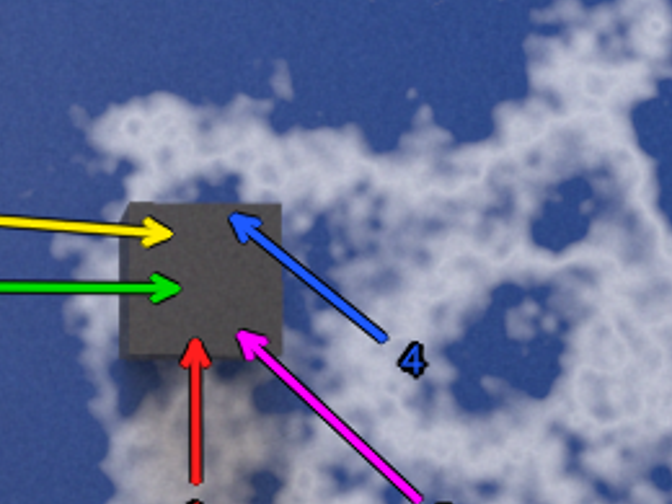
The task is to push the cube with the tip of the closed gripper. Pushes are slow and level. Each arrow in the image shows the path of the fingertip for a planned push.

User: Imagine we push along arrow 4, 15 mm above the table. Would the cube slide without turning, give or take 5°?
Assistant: No.

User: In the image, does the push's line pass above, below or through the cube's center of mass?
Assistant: Above it

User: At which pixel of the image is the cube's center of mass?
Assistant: (196, 285)

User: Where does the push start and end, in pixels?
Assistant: From (382, 338) to (234, 217)
